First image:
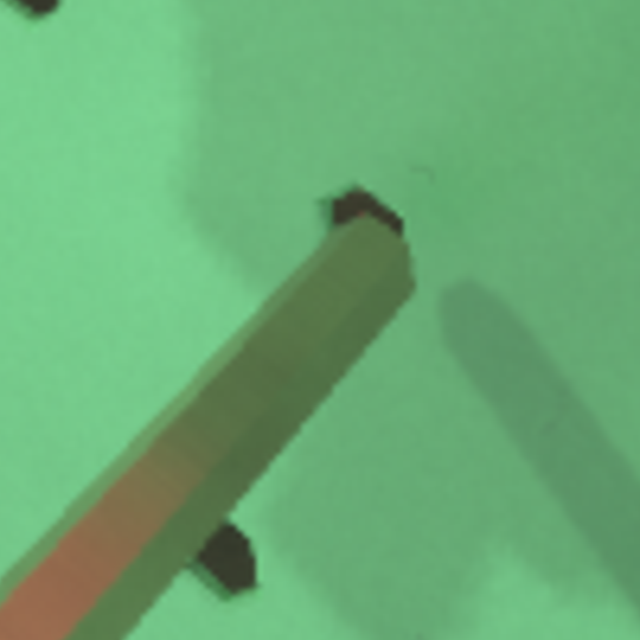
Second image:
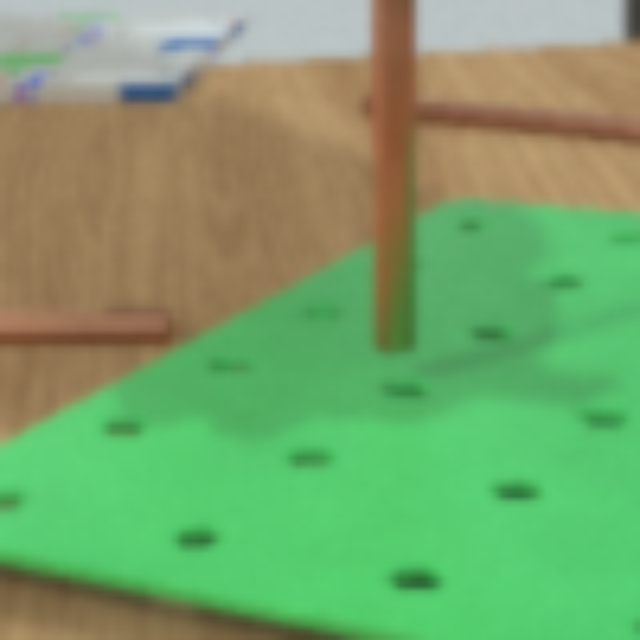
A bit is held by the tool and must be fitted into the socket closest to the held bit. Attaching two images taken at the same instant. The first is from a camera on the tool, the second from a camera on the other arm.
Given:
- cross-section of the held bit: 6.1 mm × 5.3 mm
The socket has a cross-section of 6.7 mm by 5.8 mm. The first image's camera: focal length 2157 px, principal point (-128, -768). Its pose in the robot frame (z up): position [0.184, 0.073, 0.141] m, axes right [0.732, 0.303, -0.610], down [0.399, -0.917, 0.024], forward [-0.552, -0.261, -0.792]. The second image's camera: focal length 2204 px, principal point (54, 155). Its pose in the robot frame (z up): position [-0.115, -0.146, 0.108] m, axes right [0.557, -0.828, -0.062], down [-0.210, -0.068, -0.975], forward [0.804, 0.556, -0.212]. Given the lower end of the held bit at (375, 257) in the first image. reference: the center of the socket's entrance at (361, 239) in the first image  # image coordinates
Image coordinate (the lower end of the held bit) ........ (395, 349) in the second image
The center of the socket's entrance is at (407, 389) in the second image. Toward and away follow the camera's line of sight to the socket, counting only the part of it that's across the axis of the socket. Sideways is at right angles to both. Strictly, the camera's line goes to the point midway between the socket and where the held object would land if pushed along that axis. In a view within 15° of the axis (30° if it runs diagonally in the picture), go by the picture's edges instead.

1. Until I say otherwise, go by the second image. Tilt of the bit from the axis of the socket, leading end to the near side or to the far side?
Near side

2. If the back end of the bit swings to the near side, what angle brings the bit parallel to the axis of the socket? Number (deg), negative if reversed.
2

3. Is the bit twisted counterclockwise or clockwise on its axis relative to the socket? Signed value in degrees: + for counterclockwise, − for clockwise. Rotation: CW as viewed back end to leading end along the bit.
0

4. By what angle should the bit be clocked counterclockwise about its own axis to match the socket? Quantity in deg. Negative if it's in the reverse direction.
0

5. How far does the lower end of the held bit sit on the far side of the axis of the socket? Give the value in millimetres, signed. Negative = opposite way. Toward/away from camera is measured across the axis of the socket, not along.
3.3

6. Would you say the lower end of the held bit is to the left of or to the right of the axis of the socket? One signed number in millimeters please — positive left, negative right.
1.6

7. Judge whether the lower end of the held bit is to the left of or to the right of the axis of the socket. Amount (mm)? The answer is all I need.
Left, 1.6 mm
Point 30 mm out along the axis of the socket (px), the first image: (132, 449)
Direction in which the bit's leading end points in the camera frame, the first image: [0.58, -0.05, 0.81]
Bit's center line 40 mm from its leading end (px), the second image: (394, 69)
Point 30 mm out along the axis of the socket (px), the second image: (401, 181)
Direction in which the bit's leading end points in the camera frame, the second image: [0.03, 0.98, 0.18]
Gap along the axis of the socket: 4.9 mm
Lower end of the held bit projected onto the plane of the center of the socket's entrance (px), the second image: (396, 381)
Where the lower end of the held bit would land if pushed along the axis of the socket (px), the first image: (407, 228)
